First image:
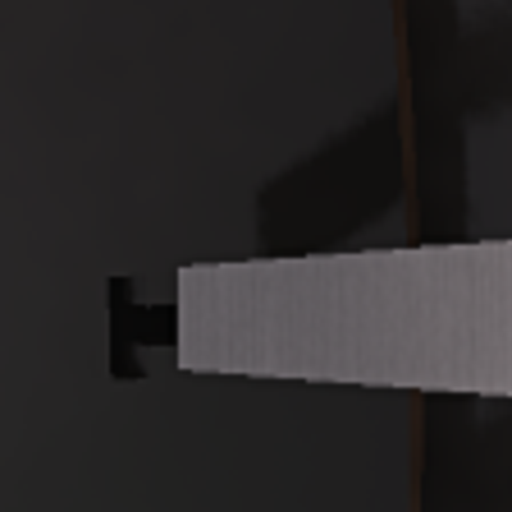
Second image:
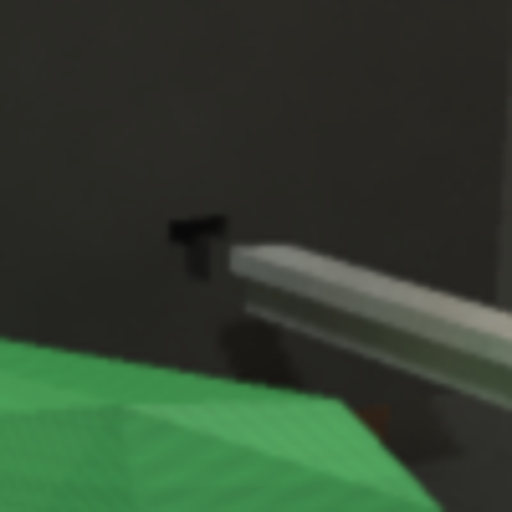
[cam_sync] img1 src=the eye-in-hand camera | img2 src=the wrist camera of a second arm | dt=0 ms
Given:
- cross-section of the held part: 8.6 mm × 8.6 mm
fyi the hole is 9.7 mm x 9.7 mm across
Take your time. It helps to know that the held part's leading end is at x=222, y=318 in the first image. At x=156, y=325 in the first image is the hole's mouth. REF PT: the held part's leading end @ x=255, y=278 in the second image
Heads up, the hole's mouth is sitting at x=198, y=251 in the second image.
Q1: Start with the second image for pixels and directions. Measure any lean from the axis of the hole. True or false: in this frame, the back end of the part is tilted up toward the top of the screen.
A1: True
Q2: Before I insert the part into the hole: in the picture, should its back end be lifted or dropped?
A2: Dropped
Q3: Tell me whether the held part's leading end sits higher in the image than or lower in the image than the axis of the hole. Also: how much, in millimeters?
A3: 0.6 mm lower
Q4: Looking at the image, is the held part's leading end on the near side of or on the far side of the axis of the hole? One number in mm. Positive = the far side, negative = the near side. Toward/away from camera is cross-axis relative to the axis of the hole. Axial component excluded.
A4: +1.9
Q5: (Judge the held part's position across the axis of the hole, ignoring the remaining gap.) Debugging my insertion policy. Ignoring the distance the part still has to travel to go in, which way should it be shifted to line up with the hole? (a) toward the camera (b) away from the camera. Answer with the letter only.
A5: a
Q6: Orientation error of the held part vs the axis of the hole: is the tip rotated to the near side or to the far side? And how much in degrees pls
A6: 4 degrees to the near side
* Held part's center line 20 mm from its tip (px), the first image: x=327, y=318
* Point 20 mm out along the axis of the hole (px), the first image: x=245, y=344
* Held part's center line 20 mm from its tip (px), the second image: x=351, y=311
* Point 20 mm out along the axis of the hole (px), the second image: x=278, y=282
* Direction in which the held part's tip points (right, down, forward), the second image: [-0.47, -0.25, 0.85]
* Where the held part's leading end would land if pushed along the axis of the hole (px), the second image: x=207, y=259
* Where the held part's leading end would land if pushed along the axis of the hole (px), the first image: x=169, y=308
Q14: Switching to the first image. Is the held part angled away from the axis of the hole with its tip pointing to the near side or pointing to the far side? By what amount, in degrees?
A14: 1 degree to the far side
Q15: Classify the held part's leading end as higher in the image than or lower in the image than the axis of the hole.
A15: Higher
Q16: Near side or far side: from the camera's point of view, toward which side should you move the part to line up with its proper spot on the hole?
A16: Near side
